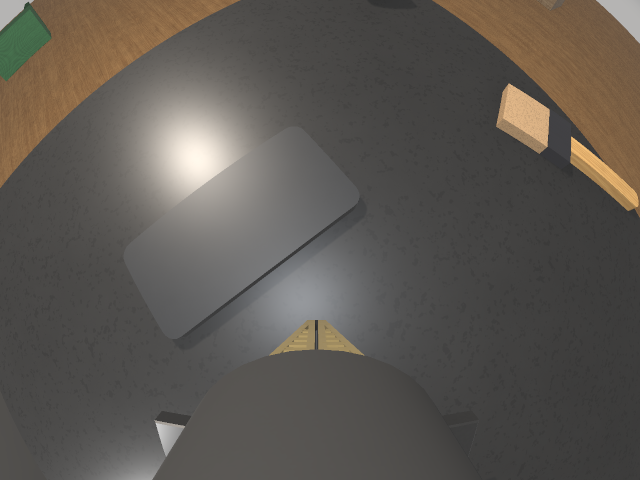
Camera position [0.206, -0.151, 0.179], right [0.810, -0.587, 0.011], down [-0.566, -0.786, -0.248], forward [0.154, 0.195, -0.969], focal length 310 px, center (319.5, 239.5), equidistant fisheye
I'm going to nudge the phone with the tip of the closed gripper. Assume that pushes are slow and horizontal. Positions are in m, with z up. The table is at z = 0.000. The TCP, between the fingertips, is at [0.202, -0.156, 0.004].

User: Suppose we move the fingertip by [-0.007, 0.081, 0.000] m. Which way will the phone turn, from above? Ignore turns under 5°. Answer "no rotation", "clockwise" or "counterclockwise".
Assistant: no rotation

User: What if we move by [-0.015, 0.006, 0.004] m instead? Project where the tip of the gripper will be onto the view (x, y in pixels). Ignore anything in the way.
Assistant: [287, 335]

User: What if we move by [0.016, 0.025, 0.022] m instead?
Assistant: [313, 271]
